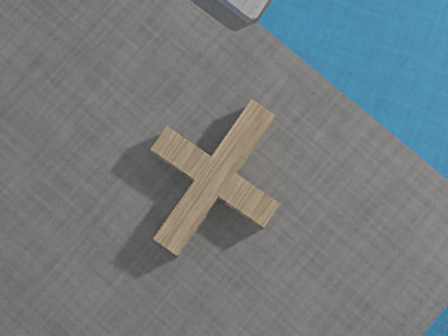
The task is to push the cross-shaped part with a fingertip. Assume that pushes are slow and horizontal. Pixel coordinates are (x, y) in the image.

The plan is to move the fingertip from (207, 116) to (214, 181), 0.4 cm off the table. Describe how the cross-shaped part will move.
It slides along with almost no turn.
